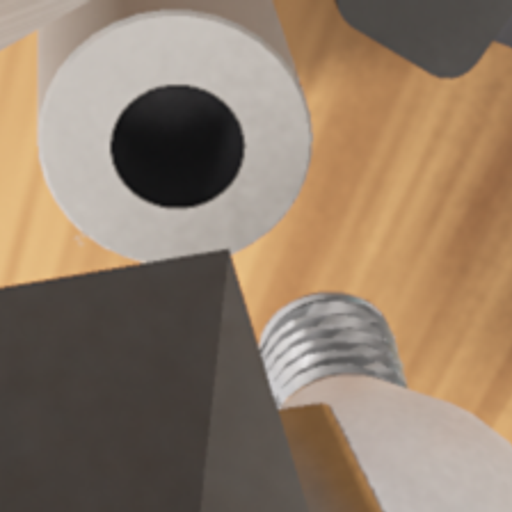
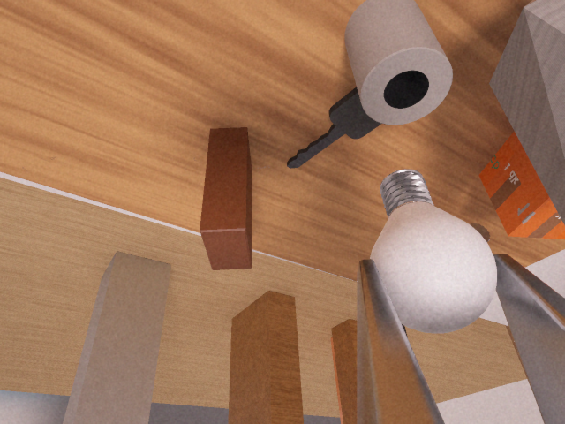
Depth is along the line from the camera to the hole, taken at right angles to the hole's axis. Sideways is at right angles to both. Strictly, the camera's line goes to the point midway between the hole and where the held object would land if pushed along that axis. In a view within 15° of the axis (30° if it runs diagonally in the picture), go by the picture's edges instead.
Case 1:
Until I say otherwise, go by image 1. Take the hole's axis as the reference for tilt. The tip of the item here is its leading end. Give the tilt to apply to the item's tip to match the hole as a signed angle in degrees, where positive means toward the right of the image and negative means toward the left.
-2°

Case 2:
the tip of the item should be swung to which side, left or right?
left

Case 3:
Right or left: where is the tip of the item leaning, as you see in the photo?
right

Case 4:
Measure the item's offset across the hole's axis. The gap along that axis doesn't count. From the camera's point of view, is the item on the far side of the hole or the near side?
The far side

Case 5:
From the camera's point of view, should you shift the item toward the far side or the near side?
The near side

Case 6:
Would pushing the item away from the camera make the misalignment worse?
Yes

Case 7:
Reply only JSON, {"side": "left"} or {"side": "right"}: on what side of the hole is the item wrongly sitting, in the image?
{"side": "right"}

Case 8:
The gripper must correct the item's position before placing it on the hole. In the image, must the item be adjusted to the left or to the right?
To the left
